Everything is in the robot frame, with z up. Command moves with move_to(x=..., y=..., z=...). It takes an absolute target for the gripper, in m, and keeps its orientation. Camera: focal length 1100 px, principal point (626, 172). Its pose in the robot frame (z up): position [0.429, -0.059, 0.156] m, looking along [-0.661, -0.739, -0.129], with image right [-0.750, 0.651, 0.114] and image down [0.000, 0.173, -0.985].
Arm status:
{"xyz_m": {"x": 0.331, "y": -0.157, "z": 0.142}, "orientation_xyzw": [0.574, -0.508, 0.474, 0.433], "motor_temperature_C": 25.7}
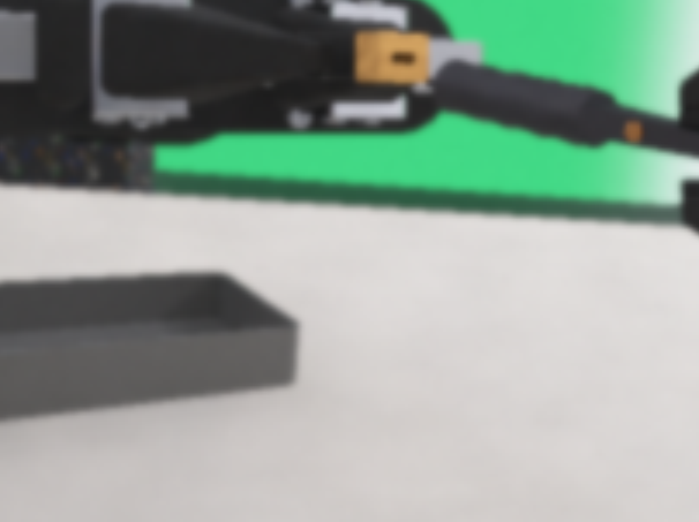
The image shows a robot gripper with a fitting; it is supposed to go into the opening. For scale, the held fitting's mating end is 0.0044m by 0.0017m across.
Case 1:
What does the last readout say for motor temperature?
25.7 C
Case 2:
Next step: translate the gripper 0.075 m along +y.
move_to(x=0.331, y=-0.082, z=0.142)
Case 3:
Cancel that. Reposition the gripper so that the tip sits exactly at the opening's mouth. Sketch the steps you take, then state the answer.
Now at {"x": 0.331, "y": -0.157, "z": 0.142}
Move by {"x": 0.000, "y": -0.010, "z": 0.003}
x: 0.331 + 0.000 = 0.331
y: -0.157 - 0.010 = -0.167
z: 0.142 + 0.003 = 0.145
Answer: move_to(x=0.331, y=-0.167, z=0.145)
